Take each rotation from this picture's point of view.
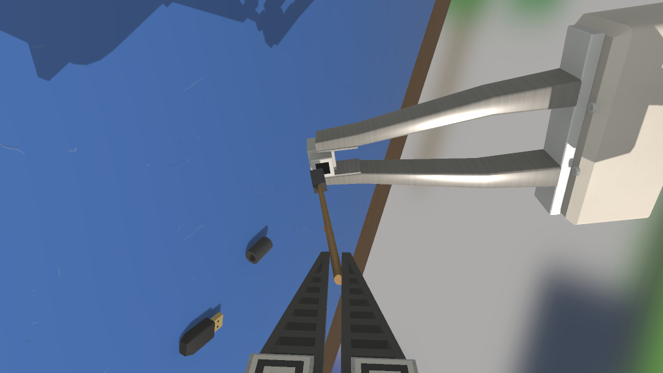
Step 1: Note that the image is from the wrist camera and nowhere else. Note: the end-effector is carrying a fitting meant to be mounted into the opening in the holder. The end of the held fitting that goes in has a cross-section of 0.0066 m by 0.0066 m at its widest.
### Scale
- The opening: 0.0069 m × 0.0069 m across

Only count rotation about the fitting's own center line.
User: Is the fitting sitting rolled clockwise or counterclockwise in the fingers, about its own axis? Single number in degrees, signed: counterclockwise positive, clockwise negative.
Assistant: 8
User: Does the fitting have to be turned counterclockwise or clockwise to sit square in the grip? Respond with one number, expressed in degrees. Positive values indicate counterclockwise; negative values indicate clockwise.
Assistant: -8
